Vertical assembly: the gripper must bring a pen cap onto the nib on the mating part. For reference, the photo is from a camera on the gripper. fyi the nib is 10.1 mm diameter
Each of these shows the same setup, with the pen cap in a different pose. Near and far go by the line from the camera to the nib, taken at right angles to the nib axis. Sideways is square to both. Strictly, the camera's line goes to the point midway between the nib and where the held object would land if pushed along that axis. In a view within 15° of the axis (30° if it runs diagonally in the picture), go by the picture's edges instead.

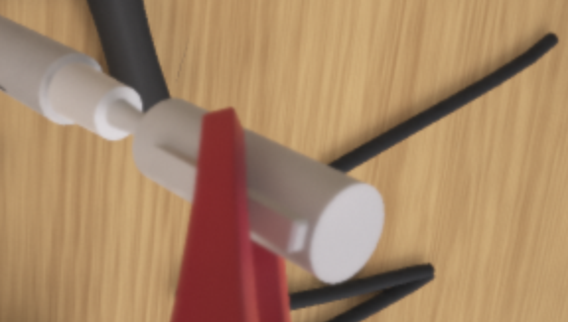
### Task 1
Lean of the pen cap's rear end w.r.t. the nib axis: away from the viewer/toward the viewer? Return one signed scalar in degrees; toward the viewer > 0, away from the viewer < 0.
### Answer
0

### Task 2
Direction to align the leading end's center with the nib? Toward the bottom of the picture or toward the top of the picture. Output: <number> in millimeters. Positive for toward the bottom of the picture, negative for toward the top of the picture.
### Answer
0.0

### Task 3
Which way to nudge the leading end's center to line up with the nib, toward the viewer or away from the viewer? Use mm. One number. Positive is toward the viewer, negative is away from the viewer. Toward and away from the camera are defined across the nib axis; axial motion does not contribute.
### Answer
0.0

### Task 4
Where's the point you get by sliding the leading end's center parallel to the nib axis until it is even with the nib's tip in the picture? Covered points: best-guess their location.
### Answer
x=152, y=131

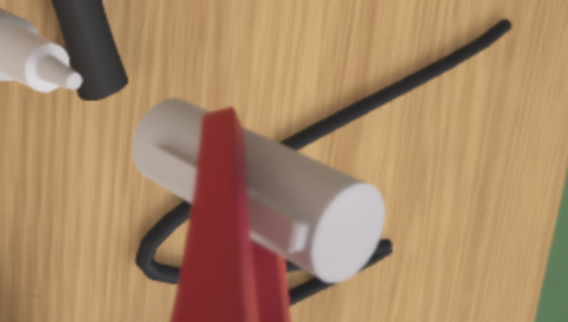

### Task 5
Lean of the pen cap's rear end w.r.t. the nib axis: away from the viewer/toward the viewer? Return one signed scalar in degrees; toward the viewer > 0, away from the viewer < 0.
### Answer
0

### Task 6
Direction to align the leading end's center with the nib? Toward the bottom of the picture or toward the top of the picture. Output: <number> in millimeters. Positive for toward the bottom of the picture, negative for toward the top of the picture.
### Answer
-1.4

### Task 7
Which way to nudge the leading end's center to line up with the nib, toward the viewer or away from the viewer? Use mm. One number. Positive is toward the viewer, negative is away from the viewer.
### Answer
-0.7

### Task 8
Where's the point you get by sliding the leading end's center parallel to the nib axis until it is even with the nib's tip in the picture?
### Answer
x=67, y=87

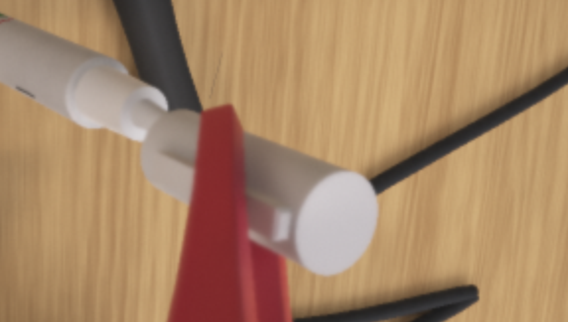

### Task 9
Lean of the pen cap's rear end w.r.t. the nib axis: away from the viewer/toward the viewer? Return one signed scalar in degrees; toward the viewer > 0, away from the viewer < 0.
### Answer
5

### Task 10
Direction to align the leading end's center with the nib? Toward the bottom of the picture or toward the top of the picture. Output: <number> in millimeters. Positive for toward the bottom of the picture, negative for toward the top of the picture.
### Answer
-3.0

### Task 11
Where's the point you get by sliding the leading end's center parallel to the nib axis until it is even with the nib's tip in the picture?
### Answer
x=173, y=148
